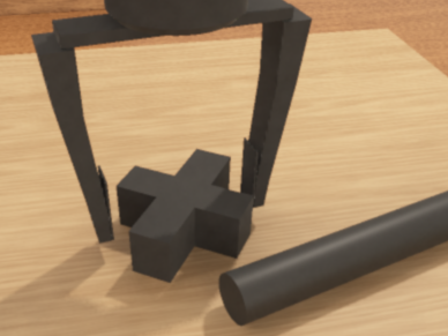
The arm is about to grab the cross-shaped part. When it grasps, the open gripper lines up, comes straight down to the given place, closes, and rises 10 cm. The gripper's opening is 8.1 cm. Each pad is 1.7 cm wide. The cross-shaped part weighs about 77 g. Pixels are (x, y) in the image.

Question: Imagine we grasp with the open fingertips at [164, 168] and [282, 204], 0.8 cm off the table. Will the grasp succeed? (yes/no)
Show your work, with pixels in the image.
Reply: Way in: clear.
The fingers overlap it by 2.0 cm from their tips.
Width at the pads: 2.2 cm
Once gripped, the pads press on it head-on.
Weight: about 77 g
Center of mass: [184, 210], 3.9 cm horizontally from the middle of where it's gripped
The pads can hold that.
Answer: yes
